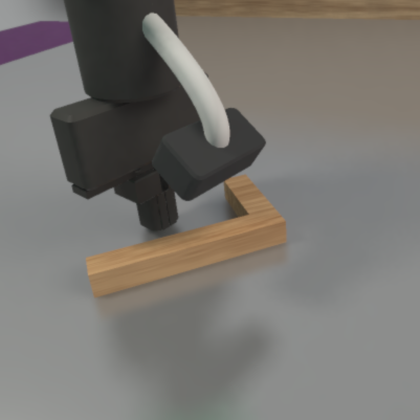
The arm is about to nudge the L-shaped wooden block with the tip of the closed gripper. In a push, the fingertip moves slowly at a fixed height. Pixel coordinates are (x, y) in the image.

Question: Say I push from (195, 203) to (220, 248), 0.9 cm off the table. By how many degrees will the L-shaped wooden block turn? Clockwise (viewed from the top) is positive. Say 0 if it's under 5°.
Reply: 0
